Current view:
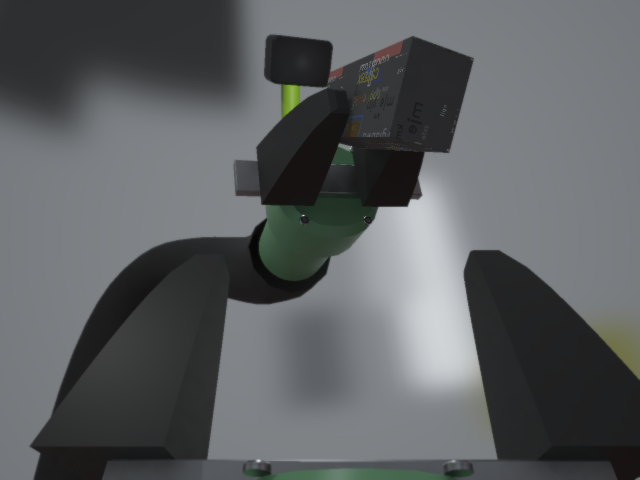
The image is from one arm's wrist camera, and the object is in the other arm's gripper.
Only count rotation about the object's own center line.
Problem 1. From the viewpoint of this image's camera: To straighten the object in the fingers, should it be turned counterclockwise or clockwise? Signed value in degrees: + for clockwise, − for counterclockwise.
-10

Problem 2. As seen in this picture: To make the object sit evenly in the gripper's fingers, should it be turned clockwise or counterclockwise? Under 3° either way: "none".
Counterclockwise
